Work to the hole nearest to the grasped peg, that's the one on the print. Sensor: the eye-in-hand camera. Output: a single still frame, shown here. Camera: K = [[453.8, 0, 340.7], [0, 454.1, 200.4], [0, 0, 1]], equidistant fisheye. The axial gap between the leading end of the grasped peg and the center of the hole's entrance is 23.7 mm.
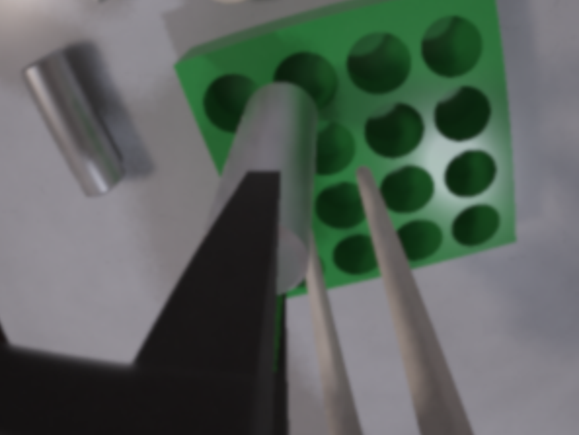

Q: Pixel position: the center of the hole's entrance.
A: [305, 83]
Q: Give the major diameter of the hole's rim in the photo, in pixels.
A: 65
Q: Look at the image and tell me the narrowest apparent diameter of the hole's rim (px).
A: 61
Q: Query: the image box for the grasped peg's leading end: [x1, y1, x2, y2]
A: [251, 85, 312, 139]
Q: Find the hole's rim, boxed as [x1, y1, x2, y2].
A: [272, 51, 337, 113]
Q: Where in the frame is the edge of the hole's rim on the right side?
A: [337, 86]
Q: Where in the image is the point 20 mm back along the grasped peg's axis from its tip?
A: [276, 140]
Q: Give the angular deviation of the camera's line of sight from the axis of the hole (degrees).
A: 17
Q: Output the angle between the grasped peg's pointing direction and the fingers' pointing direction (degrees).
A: 0
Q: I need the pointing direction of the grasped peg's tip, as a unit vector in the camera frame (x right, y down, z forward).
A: [-0.01, -0.61, 0.79]
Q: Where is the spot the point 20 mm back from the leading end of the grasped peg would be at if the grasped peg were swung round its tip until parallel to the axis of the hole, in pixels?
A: [278, 135]
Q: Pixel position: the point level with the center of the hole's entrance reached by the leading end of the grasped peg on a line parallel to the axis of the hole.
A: [285, 92]
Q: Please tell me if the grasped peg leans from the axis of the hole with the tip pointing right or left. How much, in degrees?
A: 2° right
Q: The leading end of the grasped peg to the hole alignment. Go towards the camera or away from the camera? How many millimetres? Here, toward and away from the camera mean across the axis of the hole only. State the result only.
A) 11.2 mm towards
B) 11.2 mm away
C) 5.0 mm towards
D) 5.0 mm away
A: C
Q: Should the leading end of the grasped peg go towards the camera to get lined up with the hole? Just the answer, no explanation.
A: Yes
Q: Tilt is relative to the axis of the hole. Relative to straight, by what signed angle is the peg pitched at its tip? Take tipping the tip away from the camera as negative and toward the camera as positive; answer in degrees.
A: +6°
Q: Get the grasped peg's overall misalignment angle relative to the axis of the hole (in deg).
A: 6
